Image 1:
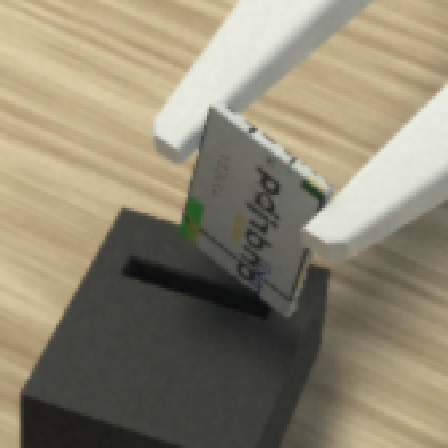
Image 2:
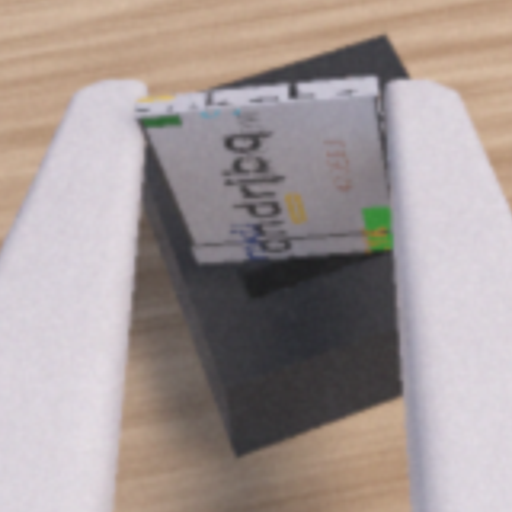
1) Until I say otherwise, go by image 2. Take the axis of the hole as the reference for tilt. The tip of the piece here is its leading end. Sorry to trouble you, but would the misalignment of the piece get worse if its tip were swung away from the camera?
Yes
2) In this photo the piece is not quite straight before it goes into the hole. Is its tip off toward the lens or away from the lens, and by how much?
Away from the lens, 3°
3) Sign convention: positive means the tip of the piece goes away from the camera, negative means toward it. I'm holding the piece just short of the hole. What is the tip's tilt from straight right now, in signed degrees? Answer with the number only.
3
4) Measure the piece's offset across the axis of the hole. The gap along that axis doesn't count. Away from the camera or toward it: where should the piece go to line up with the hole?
Away from it
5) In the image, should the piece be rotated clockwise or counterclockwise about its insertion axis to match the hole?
counterclockwise
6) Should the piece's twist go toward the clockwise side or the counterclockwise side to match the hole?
counterclockwise
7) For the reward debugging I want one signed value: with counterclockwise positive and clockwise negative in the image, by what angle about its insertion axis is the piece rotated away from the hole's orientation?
-20°
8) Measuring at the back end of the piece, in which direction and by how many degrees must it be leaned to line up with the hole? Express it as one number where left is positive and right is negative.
-7°
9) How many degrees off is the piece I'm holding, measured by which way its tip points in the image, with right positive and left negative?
7°
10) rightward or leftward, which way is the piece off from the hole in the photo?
leftward
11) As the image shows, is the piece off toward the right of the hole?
No
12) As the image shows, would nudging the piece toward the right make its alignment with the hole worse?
No
